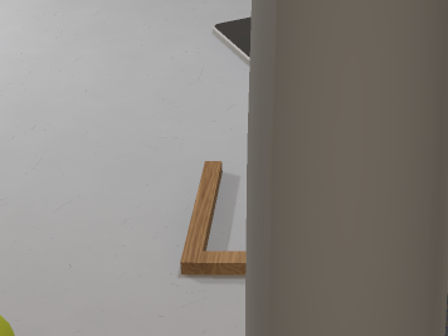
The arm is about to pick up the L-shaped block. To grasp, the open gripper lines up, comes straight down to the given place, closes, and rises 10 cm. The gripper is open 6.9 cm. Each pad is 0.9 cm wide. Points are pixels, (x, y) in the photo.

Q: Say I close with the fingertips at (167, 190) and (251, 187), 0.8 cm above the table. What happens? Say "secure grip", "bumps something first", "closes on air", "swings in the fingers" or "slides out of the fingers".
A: secure grip
